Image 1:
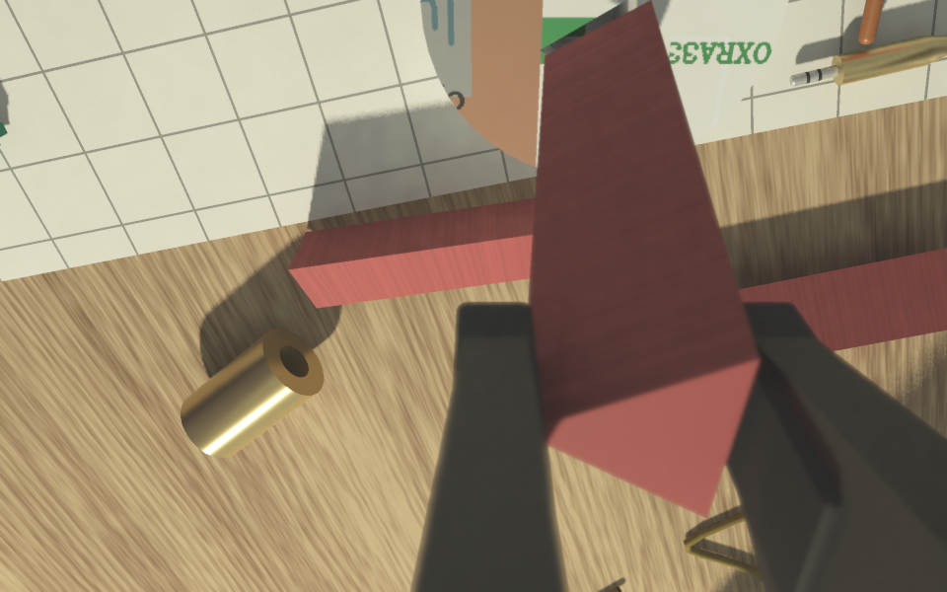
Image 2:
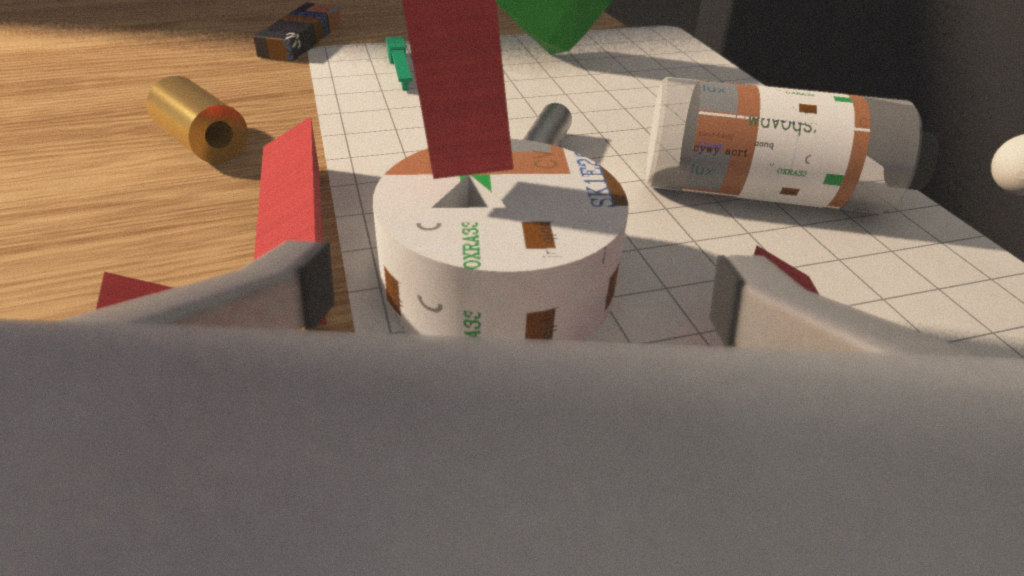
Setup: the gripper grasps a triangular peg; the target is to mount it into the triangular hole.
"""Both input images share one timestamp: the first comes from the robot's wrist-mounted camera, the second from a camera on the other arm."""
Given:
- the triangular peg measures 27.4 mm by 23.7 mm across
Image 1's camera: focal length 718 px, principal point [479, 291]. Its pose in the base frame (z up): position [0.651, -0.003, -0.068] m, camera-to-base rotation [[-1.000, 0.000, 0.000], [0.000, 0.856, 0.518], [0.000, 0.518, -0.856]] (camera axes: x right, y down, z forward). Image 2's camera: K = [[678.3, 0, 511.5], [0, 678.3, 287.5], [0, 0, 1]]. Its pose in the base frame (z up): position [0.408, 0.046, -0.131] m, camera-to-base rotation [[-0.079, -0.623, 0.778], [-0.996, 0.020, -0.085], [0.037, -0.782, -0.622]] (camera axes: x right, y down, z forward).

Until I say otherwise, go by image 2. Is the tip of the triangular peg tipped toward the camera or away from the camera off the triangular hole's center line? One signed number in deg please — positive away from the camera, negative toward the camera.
-5.2
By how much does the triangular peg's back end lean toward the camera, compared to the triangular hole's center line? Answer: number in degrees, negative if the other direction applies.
-5.2
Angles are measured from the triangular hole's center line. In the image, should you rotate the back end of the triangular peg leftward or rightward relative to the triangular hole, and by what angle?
Rightward, 7.5°
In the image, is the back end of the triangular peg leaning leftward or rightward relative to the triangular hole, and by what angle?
Leftward, 7.5°
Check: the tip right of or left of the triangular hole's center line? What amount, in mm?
Right, 1.1 mm
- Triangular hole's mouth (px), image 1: [601, 50]
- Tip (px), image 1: [610, 57]
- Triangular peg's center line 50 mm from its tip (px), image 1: [622, 155]
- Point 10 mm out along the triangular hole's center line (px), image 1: [607, 59]
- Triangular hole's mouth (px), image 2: [469, 195]
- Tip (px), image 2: [472, 165]
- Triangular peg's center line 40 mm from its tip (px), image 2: [456, 47]
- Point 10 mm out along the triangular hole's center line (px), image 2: [469, 171]
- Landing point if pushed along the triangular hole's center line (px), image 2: [472, 196]
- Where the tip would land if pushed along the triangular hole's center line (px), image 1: [602, 46]
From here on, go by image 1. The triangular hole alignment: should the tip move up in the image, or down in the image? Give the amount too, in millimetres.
Down, 1.1 mm
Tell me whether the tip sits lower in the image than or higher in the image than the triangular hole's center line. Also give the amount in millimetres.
Higher, 1.1 mm
